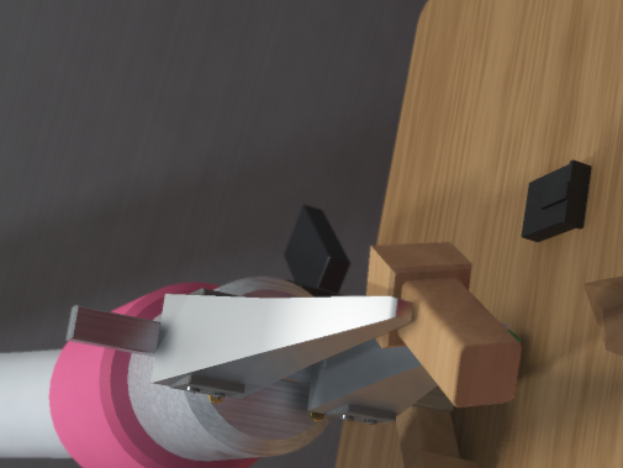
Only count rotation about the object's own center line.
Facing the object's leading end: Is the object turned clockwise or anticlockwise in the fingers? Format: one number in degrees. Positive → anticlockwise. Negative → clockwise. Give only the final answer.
16.8

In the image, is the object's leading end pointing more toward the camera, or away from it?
toward

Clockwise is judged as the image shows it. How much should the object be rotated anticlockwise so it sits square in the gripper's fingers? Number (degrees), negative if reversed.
-16.8

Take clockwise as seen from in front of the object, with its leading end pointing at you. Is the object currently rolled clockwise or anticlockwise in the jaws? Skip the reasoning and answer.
anticlockwise
